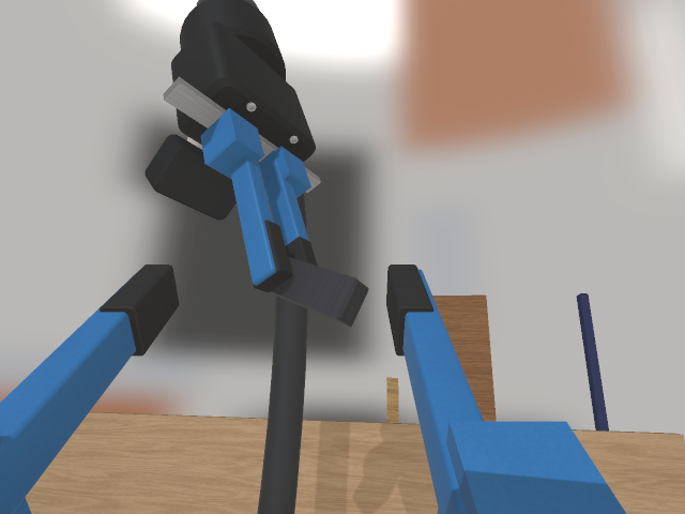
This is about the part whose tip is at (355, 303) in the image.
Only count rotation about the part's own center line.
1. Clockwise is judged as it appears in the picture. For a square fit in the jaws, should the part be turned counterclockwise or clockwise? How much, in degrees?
counterclockwise, 8.1°
